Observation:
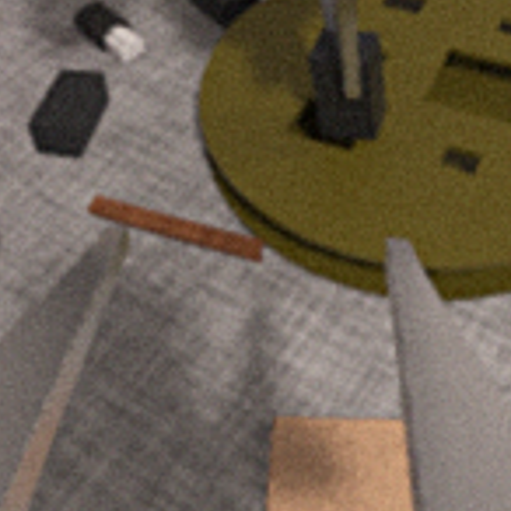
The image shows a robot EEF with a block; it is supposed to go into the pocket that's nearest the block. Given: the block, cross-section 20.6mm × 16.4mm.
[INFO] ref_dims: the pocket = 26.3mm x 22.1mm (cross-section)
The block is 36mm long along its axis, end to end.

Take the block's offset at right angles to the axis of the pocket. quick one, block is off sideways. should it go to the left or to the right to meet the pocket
to the left
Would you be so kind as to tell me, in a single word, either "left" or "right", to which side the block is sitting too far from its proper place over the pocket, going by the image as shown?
right
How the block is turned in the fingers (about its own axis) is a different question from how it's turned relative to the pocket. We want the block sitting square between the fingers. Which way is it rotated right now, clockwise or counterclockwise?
Right now it's rotated clockwise, by 30°.
